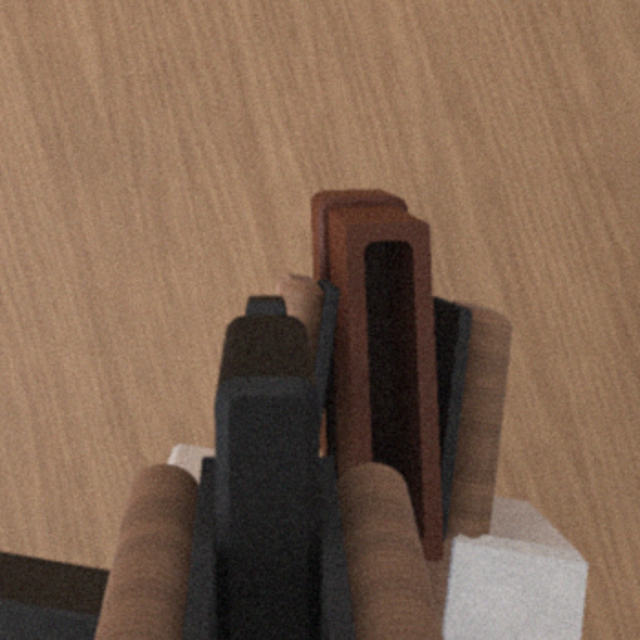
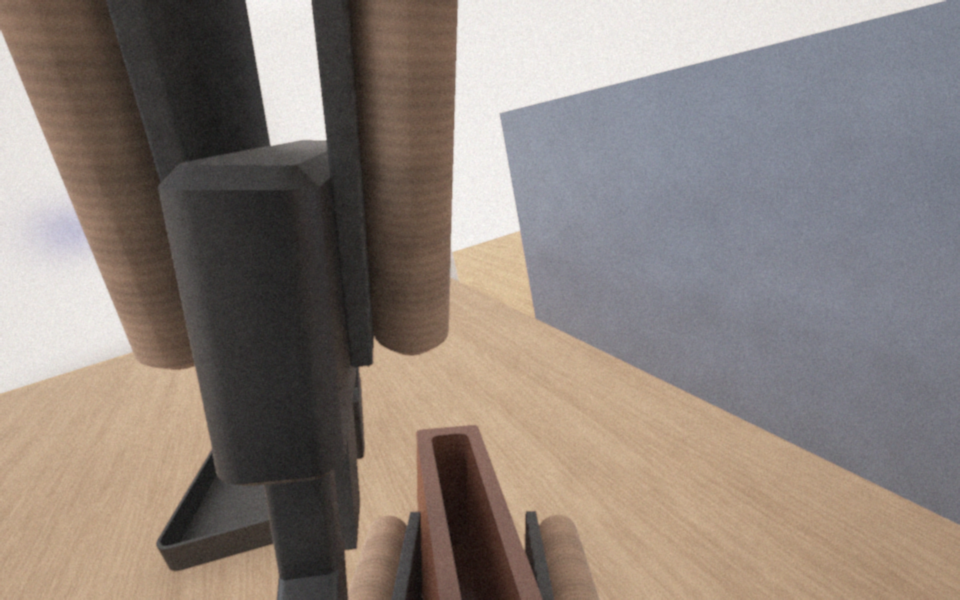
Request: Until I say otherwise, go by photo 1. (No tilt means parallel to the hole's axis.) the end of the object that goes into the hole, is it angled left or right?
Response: right

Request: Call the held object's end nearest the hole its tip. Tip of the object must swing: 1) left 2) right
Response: 1

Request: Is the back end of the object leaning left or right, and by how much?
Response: Left, 2°

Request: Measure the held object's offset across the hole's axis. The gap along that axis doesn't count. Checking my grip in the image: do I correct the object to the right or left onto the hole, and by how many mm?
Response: Right, 15.0 mm

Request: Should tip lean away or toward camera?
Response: away

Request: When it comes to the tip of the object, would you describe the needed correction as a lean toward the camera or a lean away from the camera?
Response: Away
